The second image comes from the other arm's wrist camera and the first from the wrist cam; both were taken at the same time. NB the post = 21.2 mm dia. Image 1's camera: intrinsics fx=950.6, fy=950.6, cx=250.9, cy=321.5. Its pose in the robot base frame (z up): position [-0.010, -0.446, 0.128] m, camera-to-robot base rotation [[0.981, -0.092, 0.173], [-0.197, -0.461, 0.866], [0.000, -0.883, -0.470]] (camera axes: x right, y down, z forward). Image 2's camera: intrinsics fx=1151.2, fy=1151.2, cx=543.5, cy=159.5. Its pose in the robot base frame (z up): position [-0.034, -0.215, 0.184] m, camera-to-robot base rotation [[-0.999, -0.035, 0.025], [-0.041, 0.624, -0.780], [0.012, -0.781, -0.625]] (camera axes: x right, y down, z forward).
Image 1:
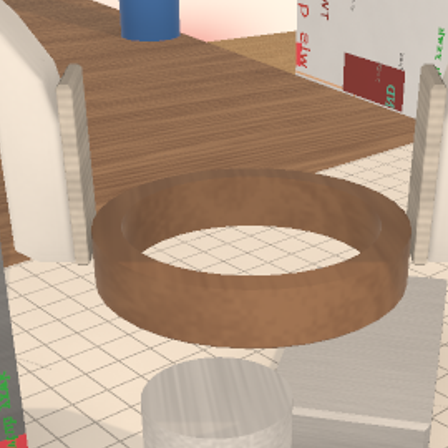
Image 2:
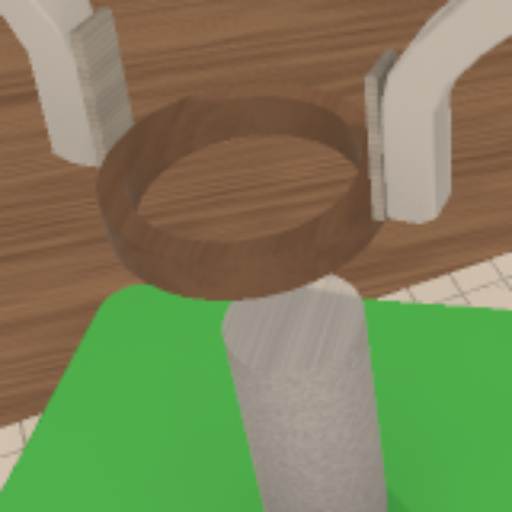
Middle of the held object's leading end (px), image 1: (251, 273)
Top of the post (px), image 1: (216, 395)
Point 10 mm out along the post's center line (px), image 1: (215, 332)
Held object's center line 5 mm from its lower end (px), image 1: (251, 237)
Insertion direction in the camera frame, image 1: [0.00, 0.88, 0.47]
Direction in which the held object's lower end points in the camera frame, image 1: [0.00, 0.88, 0.47]
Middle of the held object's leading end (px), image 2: (252, 203)
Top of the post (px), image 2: (294, 318)
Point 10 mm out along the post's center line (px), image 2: (285, 271)
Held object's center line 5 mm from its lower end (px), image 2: (247, 176)
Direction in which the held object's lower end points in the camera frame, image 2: [-0.01, 0.78, 0.62]
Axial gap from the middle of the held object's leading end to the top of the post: 19.9 mm
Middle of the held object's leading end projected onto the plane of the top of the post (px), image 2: (271, 301)
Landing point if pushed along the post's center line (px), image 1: (251, 404)
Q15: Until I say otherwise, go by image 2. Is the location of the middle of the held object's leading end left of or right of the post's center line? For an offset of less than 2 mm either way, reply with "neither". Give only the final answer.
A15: Left
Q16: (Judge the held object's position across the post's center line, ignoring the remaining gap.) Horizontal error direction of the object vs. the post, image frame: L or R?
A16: L
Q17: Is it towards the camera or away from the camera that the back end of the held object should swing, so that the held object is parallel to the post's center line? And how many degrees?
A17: 0.1° towards
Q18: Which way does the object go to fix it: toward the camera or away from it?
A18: Toward the camera, 4.6 mm.
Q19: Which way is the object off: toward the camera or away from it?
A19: Away from the camera, 4.6 mm.
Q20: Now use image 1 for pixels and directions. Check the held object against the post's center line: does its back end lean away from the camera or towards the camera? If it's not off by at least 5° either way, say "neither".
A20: neither
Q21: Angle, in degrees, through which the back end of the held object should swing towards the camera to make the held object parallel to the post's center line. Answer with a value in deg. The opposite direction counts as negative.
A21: -0.1
